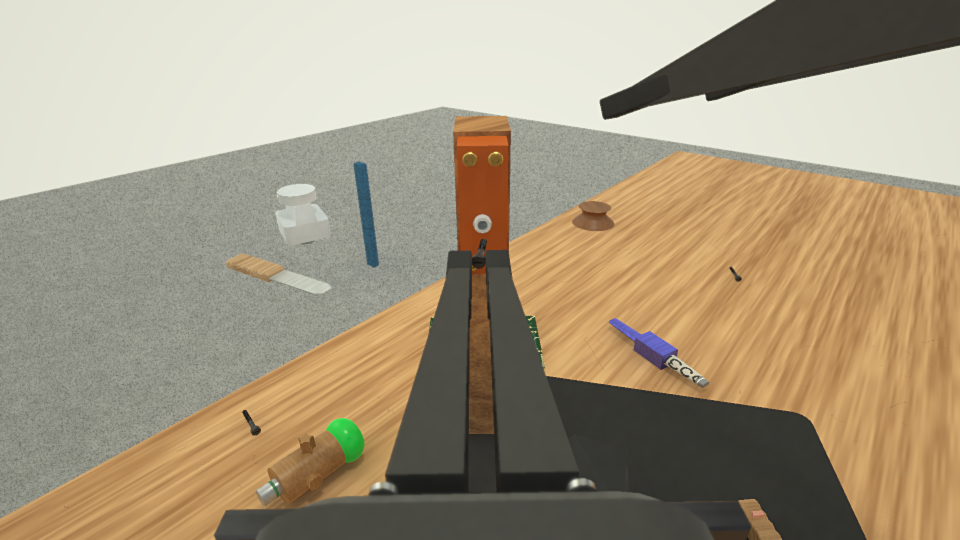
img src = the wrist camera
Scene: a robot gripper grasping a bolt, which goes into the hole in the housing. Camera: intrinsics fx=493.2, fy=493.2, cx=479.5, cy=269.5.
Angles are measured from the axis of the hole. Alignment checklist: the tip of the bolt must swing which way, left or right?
left

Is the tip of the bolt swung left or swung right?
It's swung right.

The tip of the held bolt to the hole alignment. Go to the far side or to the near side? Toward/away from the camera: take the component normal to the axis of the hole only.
near side

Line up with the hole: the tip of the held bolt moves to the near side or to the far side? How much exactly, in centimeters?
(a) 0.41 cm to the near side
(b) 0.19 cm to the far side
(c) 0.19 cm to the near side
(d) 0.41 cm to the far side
a

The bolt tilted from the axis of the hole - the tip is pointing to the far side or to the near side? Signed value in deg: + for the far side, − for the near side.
4.4

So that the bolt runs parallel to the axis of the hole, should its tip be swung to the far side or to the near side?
near side

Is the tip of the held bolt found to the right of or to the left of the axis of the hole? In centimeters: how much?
0.02 cm right

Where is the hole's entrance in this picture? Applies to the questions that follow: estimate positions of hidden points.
(482, 225)

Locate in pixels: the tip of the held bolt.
(483, 241)

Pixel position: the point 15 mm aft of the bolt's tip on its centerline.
(480, 254)

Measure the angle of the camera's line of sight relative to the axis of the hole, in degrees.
23.3

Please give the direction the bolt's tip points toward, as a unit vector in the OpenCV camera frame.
[0.10, -0.41, 0.91]

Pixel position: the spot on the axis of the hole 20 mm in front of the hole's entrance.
(483, 244)

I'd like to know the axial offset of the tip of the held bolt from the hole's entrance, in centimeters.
0.80

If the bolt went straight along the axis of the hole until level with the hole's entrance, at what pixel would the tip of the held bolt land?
(483, 233)

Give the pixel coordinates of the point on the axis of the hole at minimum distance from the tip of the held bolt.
(482, 232)

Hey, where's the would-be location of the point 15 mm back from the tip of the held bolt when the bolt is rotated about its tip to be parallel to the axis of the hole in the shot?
(484, 257)
